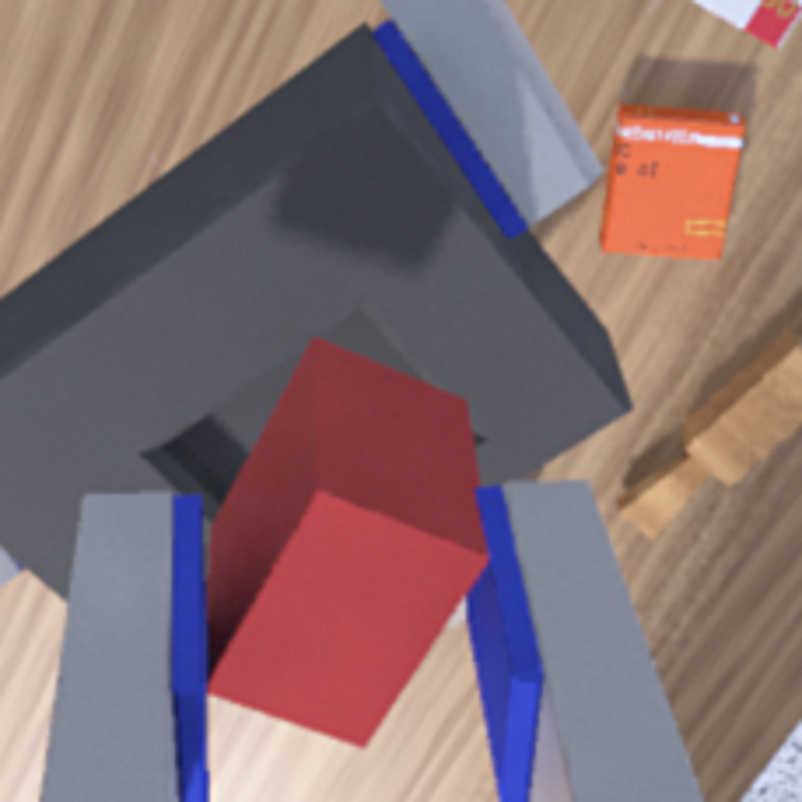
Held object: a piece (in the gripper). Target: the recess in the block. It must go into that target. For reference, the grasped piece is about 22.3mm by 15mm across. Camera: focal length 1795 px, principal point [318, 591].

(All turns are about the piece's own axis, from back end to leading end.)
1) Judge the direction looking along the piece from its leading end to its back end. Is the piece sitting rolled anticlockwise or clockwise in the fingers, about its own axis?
Anticlockwise

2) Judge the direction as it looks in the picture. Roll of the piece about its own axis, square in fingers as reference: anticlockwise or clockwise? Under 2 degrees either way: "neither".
Clockwise
